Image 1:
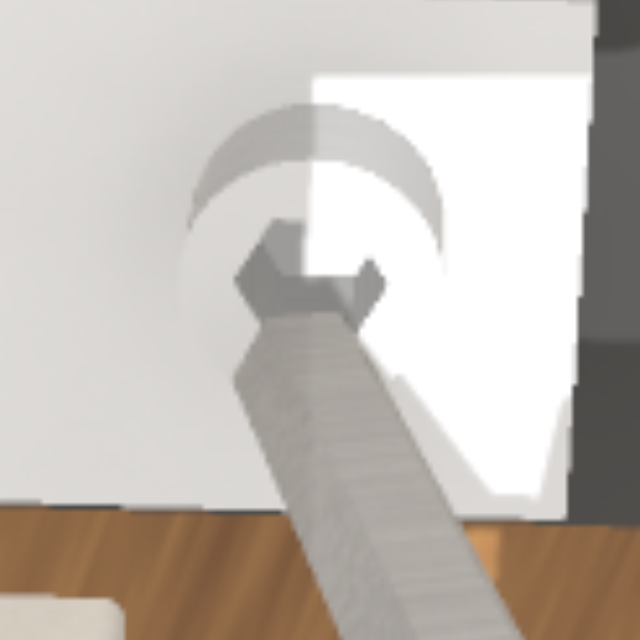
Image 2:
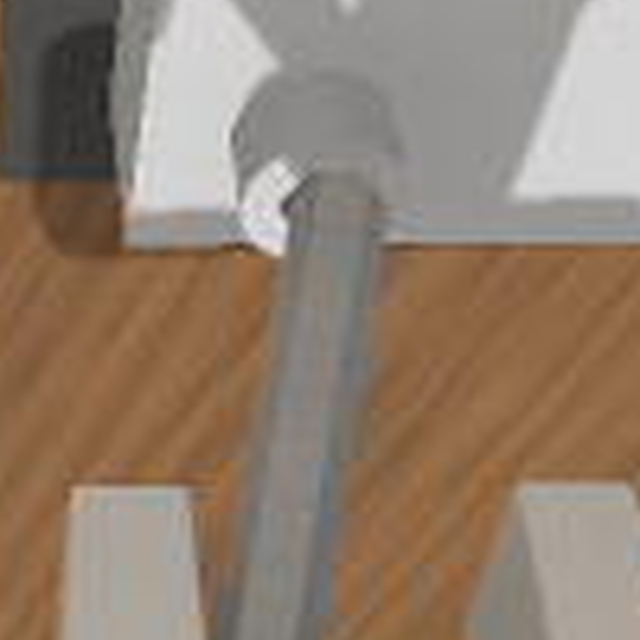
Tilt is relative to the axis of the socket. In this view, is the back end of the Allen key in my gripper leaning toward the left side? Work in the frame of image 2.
Yes
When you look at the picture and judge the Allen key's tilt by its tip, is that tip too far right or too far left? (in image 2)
The tip is too far right.
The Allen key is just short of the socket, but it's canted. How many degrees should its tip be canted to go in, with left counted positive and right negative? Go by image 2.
+14.2°
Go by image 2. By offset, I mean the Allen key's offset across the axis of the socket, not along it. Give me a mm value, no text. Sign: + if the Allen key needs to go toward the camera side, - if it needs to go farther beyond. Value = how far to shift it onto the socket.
-3
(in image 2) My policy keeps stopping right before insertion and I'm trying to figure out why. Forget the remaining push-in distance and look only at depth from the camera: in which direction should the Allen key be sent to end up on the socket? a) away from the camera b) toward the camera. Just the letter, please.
a
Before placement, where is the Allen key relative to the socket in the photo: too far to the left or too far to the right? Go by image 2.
It's too far to the right.
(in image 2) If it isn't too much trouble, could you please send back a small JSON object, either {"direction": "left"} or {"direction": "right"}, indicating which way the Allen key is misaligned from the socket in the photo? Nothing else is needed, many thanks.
{"direction": "right"}
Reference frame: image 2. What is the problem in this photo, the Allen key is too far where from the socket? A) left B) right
B
